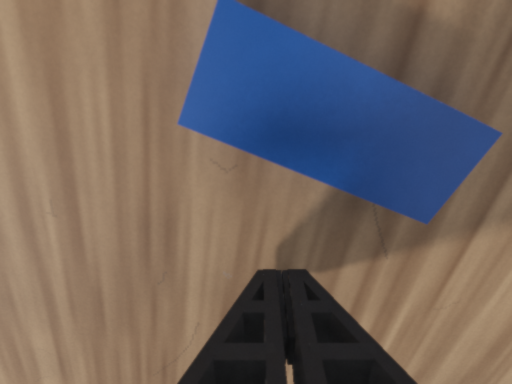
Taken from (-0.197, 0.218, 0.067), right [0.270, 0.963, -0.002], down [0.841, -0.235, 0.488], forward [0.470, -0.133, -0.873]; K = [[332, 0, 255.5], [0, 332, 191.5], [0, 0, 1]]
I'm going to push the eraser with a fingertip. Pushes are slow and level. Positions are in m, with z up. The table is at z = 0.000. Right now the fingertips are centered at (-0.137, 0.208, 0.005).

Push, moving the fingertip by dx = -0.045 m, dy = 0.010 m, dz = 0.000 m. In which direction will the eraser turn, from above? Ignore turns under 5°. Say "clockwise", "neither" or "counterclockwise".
clockwise

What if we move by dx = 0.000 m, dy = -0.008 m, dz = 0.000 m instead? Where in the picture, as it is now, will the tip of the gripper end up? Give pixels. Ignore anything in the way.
(252, 288)
